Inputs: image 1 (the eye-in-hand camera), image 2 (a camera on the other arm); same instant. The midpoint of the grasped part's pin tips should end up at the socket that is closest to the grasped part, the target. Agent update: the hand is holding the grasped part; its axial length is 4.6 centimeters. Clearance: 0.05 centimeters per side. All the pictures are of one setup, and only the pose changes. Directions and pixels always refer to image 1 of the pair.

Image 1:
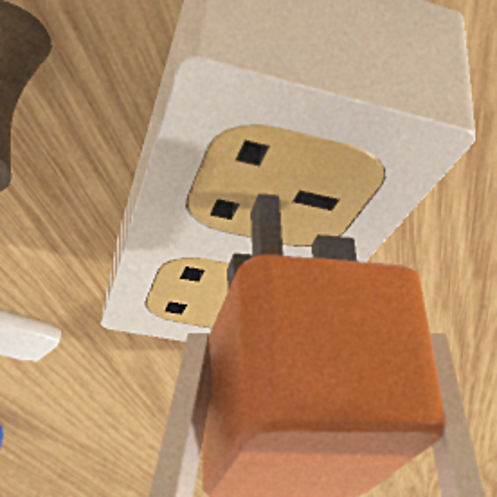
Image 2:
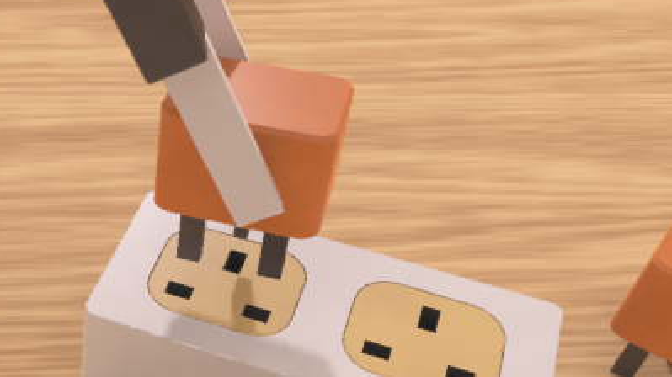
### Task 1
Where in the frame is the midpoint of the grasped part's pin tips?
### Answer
(297, 236)

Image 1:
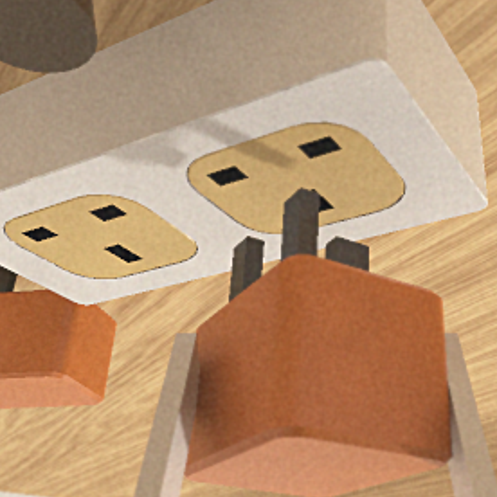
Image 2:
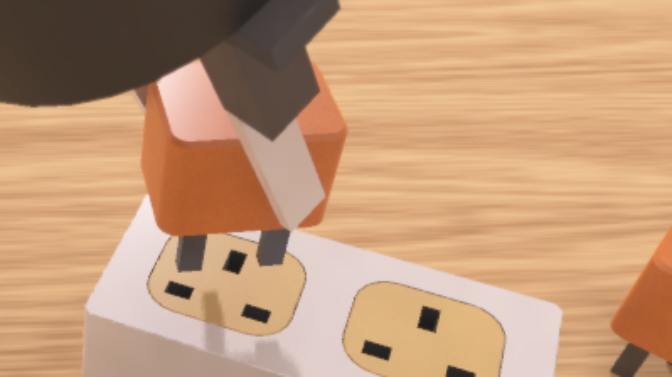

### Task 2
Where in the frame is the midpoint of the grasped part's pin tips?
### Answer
(315, 233)

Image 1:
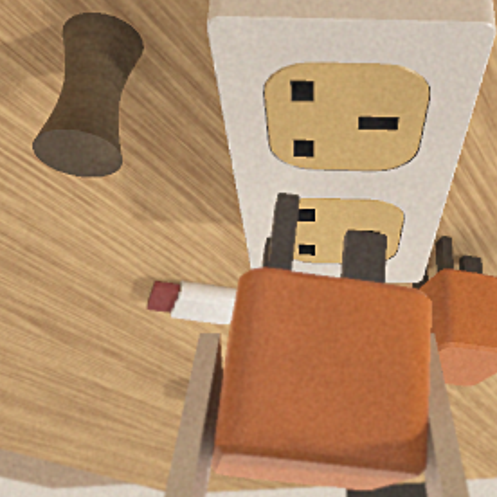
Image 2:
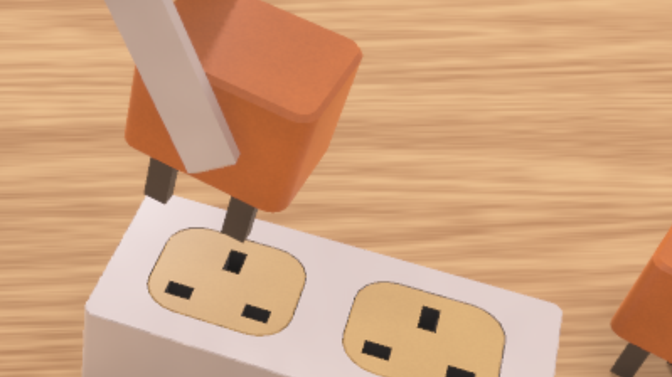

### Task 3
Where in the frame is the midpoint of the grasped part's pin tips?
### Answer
(328, 229)

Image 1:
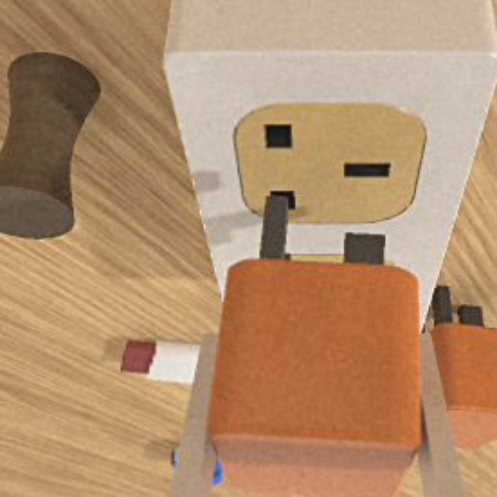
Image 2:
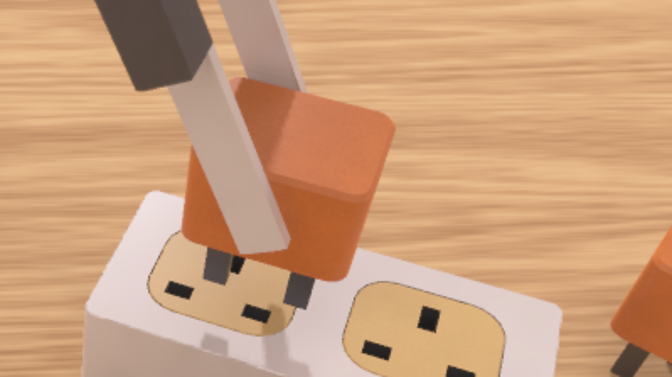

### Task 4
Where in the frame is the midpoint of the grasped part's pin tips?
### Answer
(327, 235)

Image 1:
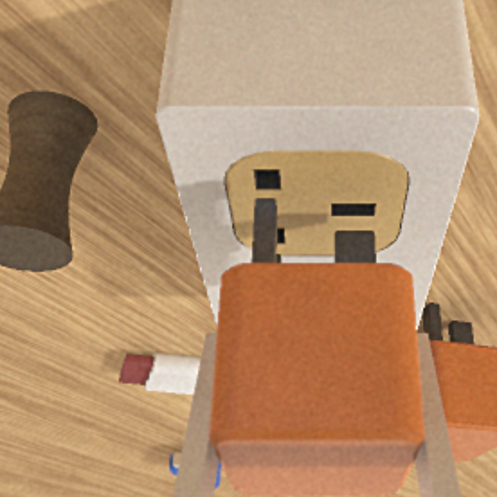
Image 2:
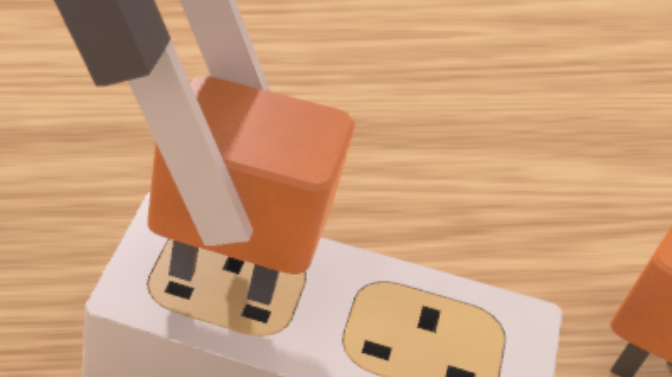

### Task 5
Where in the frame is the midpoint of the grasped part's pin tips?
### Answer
(316, 234)
